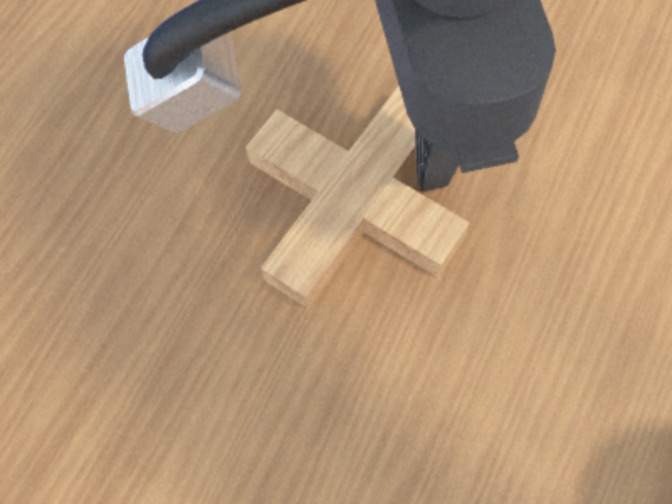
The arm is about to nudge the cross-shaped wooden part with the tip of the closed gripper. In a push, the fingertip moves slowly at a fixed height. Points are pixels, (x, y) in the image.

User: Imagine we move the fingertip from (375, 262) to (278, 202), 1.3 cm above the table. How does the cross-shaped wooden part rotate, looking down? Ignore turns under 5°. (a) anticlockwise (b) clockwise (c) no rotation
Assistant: b
